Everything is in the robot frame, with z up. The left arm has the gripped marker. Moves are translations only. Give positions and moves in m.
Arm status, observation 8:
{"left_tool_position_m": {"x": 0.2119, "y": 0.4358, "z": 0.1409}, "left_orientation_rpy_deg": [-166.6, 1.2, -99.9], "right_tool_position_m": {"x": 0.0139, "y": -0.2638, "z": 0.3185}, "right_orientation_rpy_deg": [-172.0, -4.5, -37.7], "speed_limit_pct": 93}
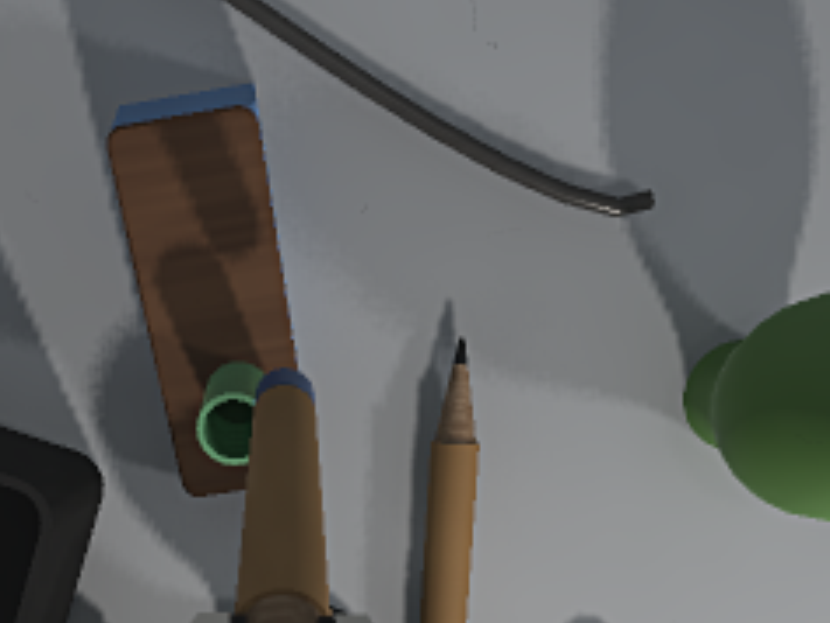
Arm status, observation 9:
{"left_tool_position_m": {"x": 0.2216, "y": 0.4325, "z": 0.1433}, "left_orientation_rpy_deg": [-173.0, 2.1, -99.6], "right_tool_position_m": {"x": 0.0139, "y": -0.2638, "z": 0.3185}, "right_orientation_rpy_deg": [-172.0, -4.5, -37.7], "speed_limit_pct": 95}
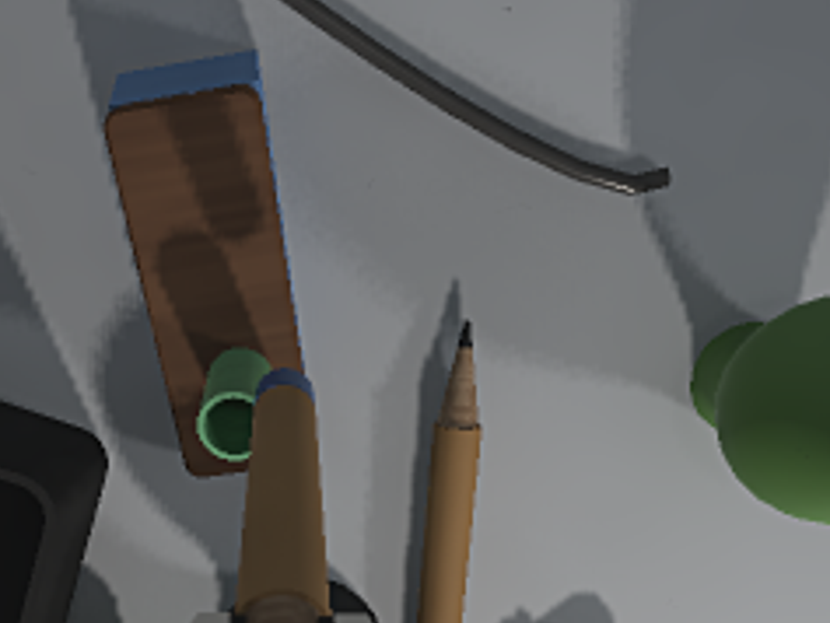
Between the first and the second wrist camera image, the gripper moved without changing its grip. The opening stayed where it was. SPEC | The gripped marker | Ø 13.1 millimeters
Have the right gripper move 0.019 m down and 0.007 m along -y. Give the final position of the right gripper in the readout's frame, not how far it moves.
{"x": 0.0139, "y": -0.2708, "z": 0.2995}
